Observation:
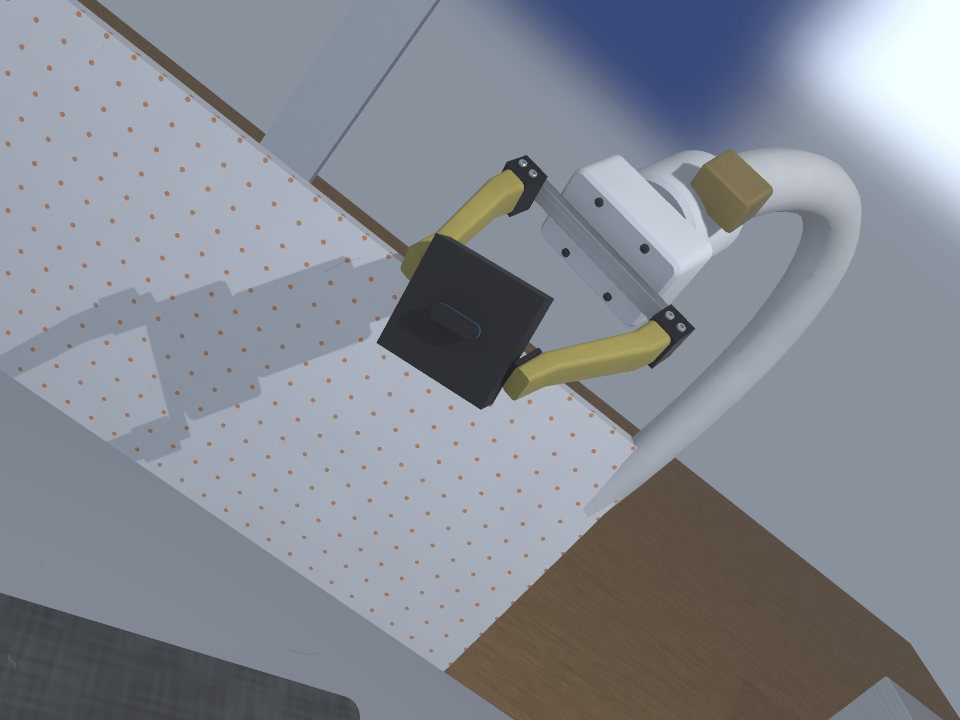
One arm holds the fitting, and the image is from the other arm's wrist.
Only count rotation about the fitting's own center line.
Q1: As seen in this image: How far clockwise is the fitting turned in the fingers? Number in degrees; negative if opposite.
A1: -16

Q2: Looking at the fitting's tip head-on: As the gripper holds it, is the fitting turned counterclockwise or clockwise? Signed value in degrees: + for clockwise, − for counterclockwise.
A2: -16

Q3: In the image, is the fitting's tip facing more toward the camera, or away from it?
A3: Toward
